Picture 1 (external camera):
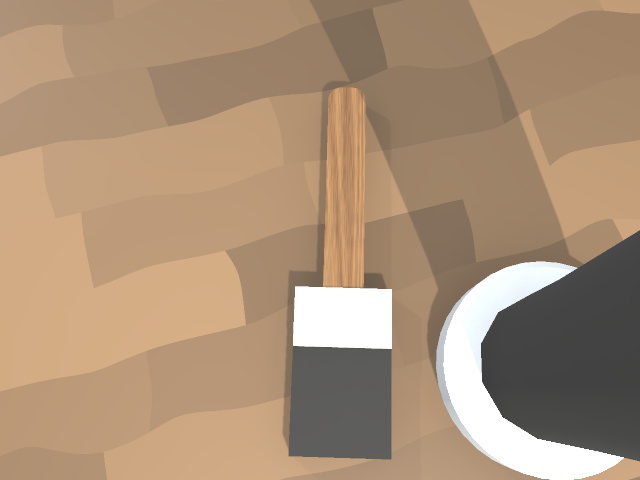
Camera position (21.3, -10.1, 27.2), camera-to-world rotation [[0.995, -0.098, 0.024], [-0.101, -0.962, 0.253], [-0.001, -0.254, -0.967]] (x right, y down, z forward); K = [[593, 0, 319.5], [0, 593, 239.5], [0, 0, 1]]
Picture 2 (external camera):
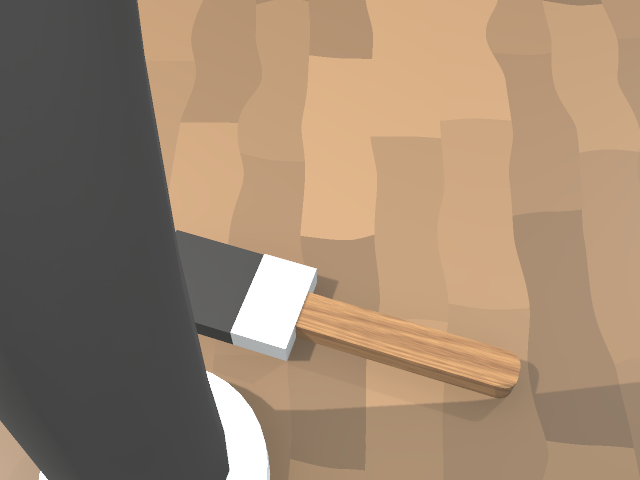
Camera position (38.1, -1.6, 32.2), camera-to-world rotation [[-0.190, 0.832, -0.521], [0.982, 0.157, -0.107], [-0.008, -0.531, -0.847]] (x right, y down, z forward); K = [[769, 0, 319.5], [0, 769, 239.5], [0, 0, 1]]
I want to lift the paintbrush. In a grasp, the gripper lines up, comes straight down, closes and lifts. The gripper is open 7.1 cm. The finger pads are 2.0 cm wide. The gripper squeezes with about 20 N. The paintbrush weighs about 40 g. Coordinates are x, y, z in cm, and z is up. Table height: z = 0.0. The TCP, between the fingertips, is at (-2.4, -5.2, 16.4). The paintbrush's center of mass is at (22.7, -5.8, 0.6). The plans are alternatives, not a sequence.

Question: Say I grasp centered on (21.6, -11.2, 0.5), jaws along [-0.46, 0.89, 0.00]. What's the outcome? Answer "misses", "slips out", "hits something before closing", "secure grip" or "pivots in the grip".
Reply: hits something before closing

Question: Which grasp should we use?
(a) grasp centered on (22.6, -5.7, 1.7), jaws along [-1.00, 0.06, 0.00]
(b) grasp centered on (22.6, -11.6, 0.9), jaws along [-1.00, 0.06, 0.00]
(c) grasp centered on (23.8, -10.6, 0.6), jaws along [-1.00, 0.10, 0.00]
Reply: (b)

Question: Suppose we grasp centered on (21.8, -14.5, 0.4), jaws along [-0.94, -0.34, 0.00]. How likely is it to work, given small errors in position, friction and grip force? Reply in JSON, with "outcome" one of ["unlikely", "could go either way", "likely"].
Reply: {"outcome": "unlikely"}

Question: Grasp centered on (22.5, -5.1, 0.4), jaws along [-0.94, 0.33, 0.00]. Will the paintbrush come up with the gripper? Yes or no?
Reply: Yes

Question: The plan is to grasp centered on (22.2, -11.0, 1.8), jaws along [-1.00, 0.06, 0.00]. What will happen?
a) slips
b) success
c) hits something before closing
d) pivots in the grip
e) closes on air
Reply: e
